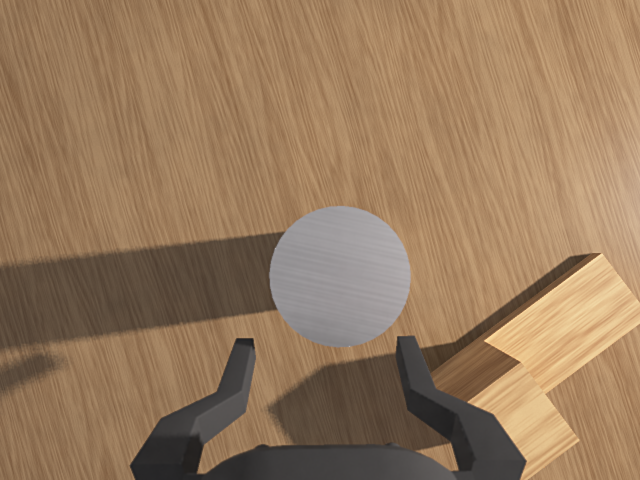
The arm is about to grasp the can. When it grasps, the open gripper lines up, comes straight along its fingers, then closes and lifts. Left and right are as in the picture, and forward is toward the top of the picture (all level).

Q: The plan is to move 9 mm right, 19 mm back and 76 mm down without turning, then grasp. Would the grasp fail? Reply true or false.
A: true

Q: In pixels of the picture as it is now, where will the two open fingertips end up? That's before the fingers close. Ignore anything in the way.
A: (290, 349) and (388, 348)

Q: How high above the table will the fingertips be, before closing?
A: 37 mm
